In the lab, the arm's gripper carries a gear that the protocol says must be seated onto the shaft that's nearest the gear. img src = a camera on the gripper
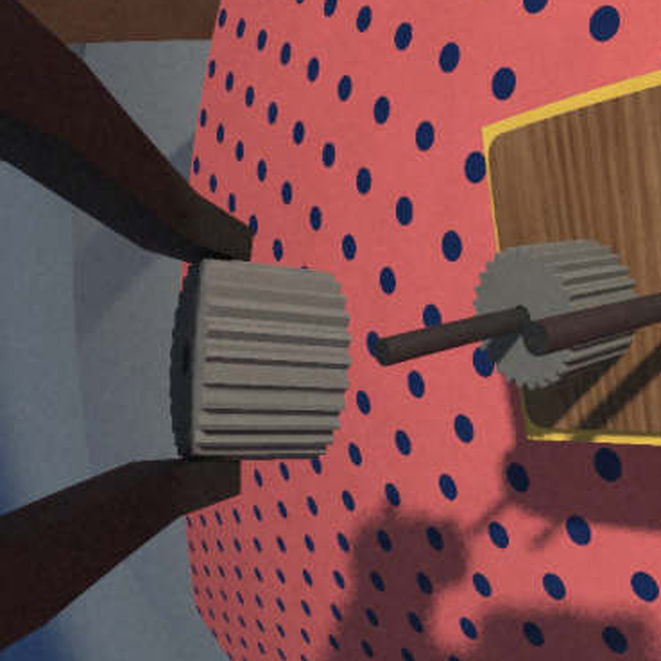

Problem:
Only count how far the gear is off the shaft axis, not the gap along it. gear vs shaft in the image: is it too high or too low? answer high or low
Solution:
high
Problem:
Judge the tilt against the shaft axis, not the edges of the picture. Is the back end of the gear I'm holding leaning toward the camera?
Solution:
No.
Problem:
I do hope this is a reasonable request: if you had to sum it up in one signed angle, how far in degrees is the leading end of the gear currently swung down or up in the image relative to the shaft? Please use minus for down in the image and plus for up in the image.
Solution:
-16.6°
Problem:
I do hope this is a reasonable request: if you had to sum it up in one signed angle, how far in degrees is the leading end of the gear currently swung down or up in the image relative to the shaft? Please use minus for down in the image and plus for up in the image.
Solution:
-16.6°
